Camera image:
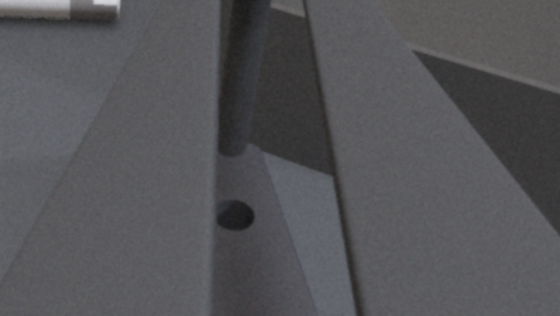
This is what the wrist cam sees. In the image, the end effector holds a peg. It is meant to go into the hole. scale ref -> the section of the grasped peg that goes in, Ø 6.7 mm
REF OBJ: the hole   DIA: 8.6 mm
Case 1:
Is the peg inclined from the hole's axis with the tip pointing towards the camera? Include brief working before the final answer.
If it were straight, the peg would be seen about 52° from end-on
It's seen about 43° from end-on
Its top leans 52 - 43 = 9° towards the camera, so its tip points away from the camera
So: no

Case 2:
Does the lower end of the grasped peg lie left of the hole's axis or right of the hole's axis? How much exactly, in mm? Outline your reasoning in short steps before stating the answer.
Tip at (230, 144), hole at (233, 214)
Gap along the axis ≈ 14.8 mm
Pushed straight in, it lands at (222, 202)
Its miss has a component of 12.7 px left
Scale that way ≈ 4.93 px/mm
Offset = 12.7 / 4.93 = 2.6 mm
So: 2.6 mm left

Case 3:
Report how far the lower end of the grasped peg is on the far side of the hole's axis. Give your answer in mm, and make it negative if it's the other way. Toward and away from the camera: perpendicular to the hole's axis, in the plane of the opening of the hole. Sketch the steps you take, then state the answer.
Tip at (230, 144), hole at (233, 214)
Gap along the axis ≈ 14.8 mm
Pushed straight in, it lands at (222, 202)
Its miss has a component of 10.4 px away from the camera
Scale that way ≈ 3.53 px/mm
Offset = 10.4 / 3.53 = 2.9 mm
So: 2.9

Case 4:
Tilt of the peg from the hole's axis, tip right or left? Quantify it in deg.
1 degree left
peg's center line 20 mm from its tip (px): (241, 67)
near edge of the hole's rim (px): (231, 230)
